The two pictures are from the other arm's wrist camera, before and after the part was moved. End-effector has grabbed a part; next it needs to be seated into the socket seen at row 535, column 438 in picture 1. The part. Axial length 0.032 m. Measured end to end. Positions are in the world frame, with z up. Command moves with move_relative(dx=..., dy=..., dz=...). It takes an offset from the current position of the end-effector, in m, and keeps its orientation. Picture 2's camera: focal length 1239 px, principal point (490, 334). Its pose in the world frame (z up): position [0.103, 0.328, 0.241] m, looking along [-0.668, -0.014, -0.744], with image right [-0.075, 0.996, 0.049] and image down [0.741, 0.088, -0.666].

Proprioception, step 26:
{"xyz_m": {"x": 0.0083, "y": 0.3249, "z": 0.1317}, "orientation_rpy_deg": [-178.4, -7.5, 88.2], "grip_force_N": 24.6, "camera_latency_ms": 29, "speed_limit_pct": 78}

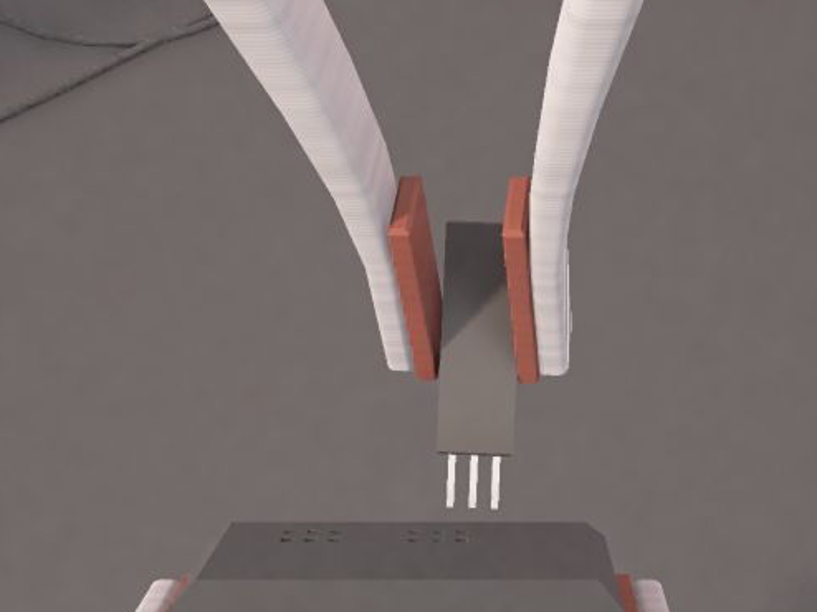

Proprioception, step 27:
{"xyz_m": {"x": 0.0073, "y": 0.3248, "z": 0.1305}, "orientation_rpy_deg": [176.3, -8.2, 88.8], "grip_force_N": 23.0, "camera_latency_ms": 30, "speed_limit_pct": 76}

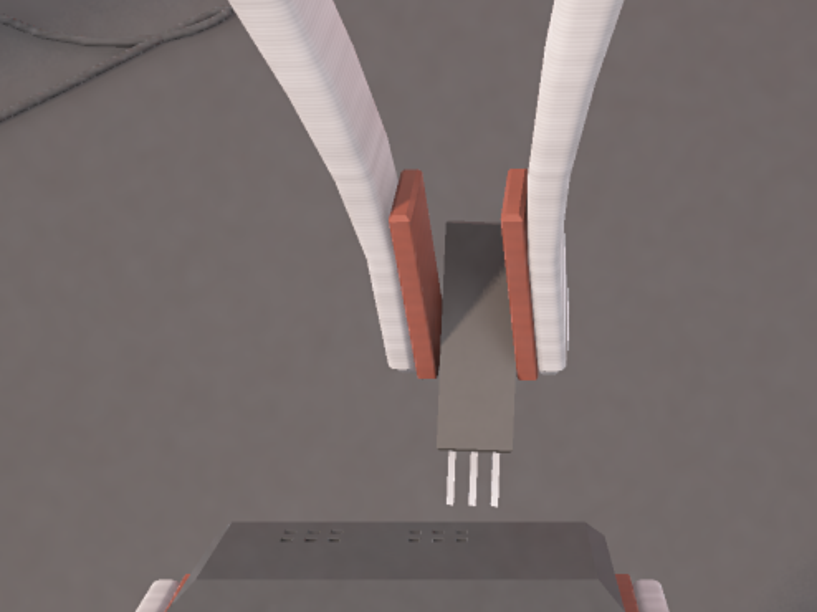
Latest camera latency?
30 ms
